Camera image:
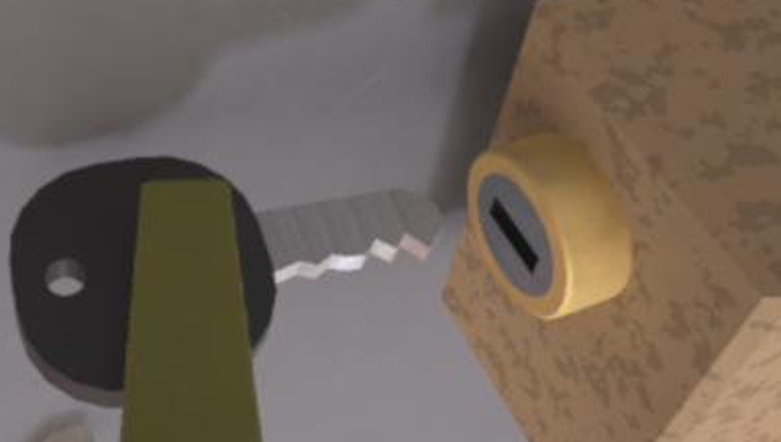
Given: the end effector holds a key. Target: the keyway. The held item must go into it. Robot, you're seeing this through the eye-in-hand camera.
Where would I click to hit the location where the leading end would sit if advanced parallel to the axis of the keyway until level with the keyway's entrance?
(493, 200)

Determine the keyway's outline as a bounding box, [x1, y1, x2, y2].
[489, 194, 540, 275]

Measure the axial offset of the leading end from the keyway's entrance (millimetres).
7.1 mm

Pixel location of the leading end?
(437, 219)

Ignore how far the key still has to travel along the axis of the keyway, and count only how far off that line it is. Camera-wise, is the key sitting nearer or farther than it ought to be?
farther

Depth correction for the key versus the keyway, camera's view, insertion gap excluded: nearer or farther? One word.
nearer

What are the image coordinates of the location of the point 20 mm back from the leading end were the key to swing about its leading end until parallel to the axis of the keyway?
(269, 276)

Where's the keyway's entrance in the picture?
(513, 234)

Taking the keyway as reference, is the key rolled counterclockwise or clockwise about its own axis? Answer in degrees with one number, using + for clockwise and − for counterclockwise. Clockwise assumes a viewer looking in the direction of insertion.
3

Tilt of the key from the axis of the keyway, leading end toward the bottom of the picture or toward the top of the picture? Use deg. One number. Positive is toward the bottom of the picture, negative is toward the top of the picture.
8

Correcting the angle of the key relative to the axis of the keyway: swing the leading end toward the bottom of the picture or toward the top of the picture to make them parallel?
Up

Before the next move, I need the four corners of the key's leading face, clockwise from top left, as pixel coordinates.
(436, 203), (445, 222), (438, 235), (430, 217)

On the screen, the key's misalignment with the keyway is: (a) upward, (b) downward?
(a) upward

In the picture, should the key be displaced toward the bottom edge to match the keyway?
Yes

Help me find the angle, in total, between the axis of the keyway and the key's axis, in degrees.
8 degrees
